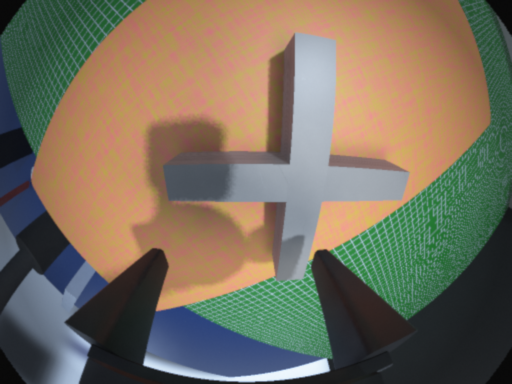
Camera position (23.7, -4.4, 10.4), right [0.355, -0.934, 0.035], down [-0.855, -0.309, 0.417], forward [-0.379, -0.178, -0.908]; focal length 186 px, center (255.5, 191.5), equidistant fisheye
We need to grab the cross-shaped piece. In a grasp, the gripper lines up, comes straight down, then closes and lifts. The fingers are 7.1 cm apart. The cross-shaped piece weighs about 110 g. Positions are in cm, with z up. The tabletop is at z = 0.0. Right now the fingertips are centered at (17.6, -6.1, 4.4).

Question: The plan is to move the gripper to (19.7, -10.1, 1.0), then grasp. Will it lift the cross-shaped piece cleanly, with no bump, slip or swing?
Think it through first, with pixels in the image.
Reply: Open fingertips: (255, 214) and (360, 211)
Their height above the table: 1.0 cm
Way in: clear.
The fingers overlap it by 1.6 cm from their tips.
Width at the pads: 1.9 cm
Once gripped, the pads press on it head-on.
Weight: about 110 g
Center of mass: (300, 174), 2.6 cm horizontally from the middle of where it's gripped
The pads can hold that.
Answer: Yes.

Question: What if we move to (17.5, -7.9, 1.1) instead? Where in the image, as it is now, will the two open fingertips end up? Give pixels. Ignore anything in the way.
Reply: (210, 232) and (319, 230)

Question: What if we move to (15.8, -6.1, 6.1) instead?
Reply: (155, 303) and (302, 309)

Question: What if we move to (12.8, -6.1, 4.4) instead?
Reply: (164, 302) and (272, 308)

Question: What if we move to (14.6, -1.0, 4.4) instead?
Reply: (96, 258) and (195, 275)

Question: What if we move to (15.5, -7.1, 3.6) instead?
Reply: (185, 277) and (305, 277)

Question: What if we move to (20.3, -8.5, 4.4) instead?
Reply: (227, 234) and (377, 227)
